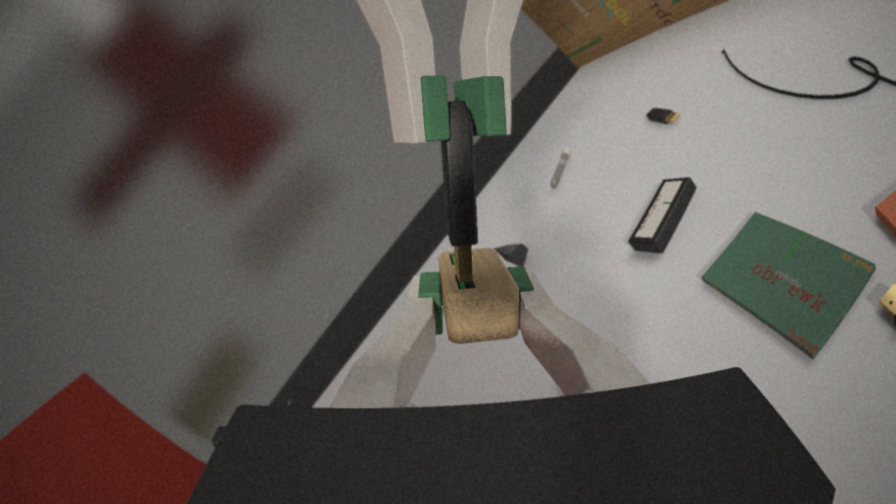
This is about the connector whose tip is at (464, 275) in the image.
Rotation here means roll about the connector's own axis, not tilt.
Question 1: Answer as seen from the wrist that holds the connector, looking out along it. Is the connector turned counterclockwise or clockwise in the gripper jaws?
Clockwise
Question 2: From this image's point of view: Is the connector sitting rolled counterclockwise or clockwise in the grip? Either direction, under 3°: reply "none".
Clockwise
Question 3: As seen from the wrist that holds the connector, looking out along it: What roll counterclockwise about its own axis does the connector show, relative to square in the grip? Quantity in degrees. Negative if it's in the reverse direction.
-28
